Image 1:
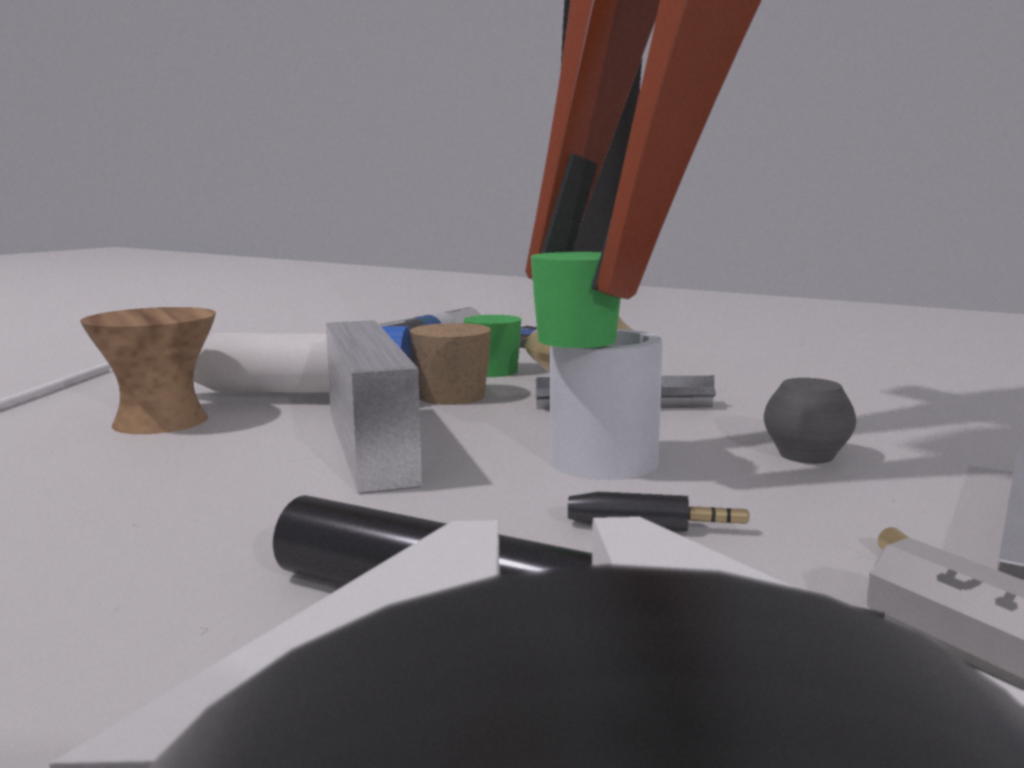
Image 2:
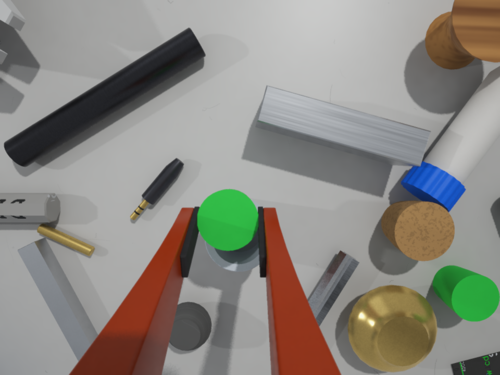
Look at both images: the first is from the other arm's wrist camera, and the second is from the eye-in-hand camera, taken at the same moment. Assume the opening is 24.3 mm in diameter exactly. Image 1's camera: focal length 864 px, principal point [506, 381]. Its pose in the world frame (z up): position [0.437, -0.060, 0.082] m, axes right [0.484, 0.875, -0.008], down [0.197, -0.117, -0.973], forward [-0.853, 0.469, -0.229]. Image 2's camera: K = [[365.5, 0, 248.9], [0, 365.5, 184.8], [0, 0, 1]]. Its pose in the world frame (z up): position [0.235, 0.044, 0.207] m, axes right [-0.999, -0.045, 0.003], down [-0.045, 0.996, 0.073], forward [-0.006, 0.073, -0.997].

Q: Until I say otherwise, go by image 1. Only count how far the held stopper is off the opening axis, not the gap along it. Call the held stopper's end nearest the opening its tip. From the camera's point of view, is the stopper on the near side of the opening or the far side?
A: The near side.
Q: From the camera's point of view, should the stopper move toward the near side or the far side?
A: Toward the far side.
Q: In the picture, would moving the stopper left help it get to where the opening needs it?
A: No
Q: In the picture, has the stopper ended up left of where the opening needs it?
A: Yes
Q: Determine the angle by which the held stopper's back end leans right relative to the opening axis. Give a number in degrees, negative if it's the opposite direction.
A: 0
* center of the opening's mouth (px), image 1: [606, 337]
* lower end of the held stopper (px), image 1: [576, 340]
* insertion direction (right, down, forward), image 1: [0.01, 0.97, 0.23]
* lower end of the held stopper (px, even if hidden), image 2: [230, 212]
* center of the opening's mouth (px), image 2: [238, 238]
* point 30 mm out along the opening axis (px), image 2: [236, 255]
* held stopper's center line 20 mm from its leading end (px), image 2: [228, 219]
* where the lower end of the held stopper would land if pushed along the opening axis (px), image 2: [230, 211]
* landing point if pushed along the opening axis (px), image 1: [576, 344]
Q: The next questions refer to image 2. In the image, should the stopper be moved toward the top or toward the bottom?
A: Bottom
